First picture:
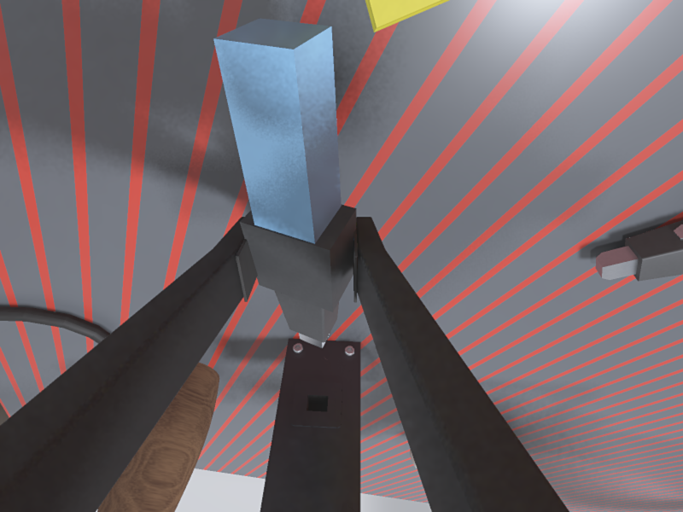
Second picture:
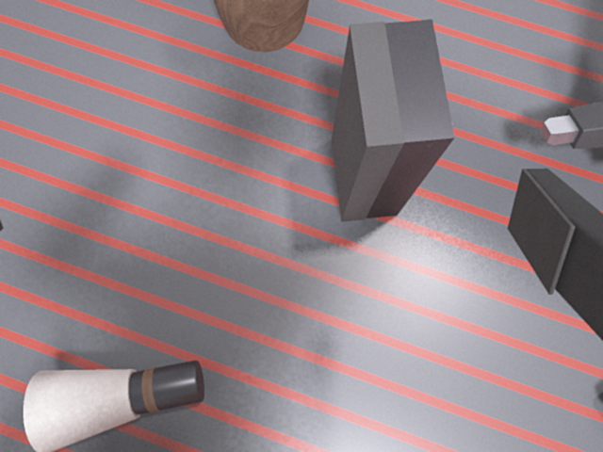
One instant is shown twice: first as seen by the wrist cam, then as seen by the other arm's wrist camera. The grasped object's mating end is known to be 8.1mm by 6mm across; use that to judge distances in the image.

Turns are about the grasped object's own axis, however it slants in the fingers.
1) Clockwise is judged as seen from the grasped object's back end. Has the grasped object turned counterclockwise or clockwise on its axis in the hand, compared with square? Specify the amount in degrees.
23° clockwise

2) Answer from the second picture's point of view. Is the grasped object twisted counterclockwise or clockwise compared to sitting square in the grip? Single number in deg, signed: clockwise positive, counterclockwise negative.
-23

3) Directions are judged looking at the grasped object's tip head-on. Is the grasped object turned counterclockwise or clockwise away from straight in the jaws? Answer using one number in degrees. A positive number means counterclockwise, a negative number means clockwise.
23
